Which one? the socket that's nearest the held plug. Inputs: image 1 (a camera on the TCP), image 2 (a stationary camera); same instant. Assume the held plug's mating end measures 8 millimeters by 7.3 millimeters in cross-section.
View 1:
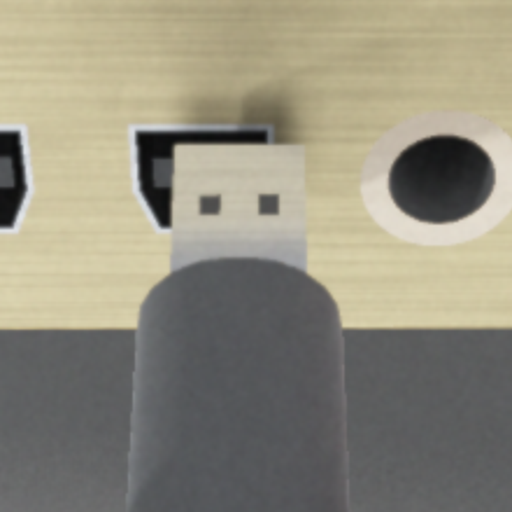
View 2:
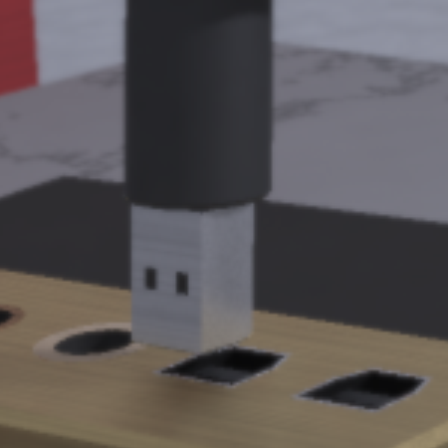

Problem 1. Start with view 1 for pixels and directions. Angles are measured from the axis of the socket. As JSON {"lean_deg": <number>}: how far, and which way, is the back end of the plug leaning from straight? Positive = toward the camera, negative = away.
{"lean_deg": -5.1}
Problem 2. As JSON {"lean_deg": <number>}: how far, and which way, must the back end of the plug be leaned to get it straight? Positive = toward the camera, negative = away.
{"lean_deg": 5.1}
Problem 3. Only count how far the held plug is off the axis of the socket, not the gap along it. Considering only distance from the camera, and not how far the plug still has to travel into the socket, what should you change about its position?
Move it farther from the camera
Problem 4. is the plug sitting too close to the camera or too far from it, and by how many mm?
too close to the camera, 1 mm
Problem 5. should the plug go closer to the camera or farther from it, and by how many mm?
farther from the camera, 1 mm
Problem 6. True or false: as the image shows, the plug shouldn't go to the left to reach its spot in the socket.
False
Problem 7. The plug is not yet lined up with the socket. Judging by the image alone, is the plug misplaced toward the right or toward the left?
Toward the right
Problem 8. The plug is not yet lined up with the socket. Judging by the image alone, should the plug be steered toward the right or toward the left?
Toward the left
